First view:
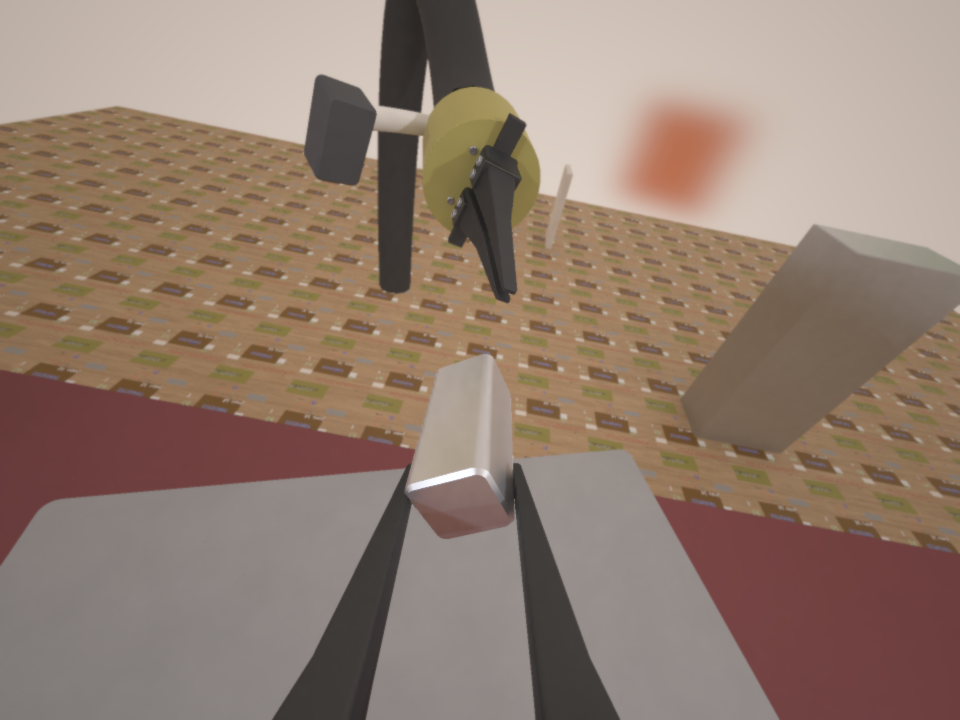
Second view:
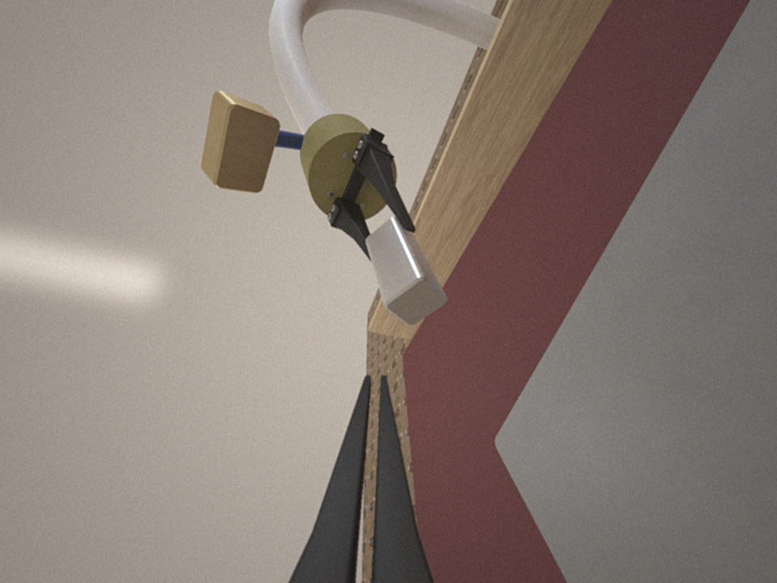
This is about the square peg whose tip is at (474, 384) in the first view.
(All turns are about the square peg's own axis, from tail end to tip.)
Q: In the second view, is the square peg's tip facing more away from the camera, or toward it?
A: toward
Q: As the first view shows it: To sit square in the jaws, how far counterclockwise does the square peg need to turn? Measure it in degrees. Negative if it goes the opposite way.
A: -23
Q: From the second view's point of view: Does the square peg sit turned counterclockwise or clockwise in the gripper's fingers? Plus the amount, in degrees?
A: clockwise, 23 deg
